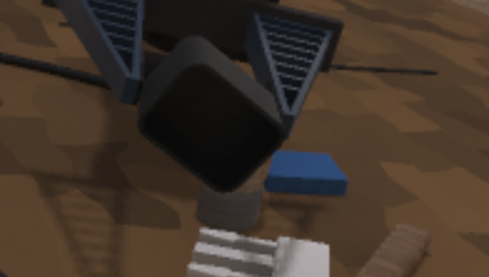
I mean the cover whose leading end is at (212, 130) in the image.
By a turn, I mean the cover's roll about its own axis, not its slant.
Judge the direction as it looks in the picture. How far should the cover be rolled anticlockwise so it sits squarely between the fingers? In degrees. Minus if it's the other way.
26
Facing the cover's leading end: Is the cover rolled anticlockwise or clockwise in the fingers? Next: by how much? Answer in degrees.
26 degrees clockwise
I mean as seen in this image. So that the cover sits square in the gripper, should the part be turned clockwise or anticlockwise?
anticlockwise
